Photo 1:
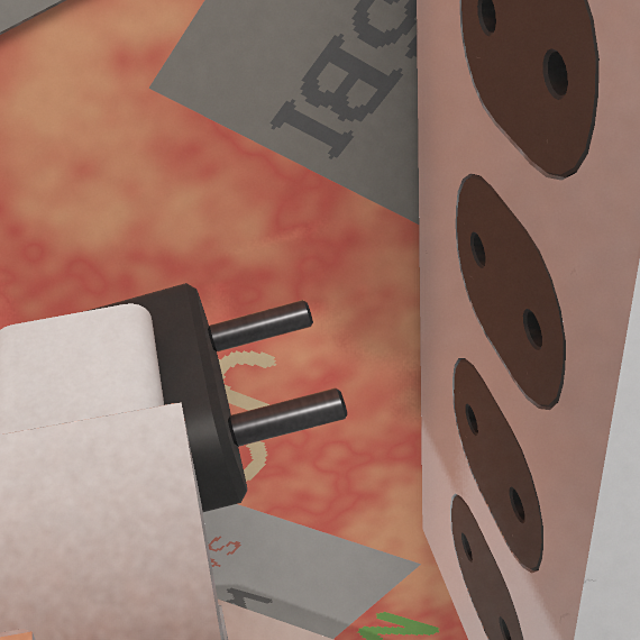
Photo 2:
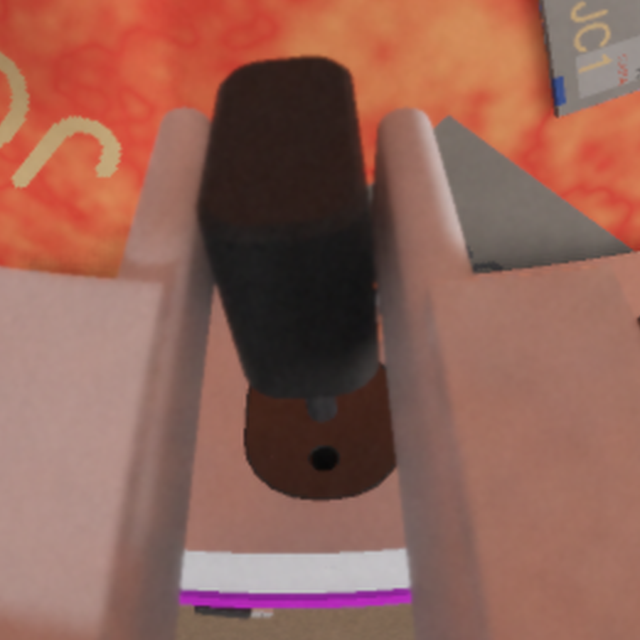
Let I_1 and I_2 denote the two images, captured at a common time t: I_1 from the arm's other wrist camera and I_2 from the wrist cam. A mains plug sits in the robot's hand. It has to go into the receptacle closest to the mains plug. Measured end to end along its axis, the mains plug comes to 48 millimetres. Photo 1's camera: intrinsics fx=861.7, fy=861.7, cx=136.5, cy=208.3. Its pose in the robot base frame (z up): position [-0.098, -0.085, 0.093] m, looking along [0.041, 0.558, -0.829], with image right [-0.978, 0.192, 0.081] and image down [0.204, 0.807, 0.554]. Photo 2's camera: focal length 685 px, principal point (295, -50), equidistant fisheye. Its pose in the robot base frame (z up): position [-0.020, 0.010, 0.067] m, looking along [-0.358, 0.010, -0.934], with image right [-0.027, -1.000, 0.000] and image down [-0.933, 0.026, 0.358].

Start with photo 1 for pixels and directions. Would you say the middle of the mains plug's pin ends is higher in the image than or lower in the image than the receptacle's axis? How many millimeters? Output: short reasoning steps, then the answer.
Leading end at (325, 354), receptacle at (503, 287)
Gap along the axis ≈ 28.8 mm
Pushed straight in, it lands at (521, 315)
Its miss has a component of 31.3 px down in the image
Scale that way ≈ 6.88 px/mm
Offset = 31.3 / 6.88 = 4.5 mm
Answer: Lower, 4.5 mm
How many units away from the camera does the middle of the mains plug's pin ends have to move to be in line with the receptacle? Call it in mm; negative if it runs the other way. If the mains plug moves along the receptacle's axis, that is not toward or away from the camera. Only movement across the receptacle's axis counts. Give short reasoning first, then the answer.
Photo 1: leading end at (325, 354), receptacle at (503, 287)
Photo 2: leading end at (321, 362), receptacle at (322, 417)
Let g be the gap along the axis, d the offset away from photo 1's camera, and s the offset downward in photo 1
s ≈ 4.6 mm
In photo 1 it looks 25.9 mm out along the axis: 0.95 g + 0.33 d - 0.01 s = 25.9
In photo 2 it looks -0.3 mm across the axis (right is positive): -0.72 d - 0.69 s = -0.3
Solving: g = 28.7 mm, d = -4.0 mm
Answer: +4.0
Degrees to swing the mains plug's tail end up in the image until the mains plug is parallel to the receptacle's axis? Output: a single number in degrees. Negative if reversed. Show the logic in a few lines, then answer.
Leading end at (325, 354)
20 mm back along its center line: (194, 389)
If it were straight, that would be at (192, 381)
The difference has a component of 8.6 px down in the image
At about 6.88 px/mm, that's 8.6 / 6.88 = 1.2 mm
Its tail end leans asin(1.2 / 20) = 3° that way, so its leading end points up in the image
Answer: +3
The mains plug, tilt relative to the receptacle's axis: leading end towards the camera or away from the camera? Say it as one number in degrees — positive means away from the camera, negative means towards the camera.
-4
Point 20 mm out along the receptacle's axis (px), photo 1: (372, 313)
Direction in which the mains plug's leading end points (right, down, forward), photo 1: [0.96, -0.27, -0.09]
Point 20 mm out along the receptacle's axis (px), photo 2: (322, 363)
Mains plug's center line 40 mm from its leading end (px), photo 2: (290, 179)
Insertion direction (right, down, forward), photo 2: [0.03, 0.93, 0.36]
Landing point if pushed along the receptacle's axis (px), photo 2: (321, 443)
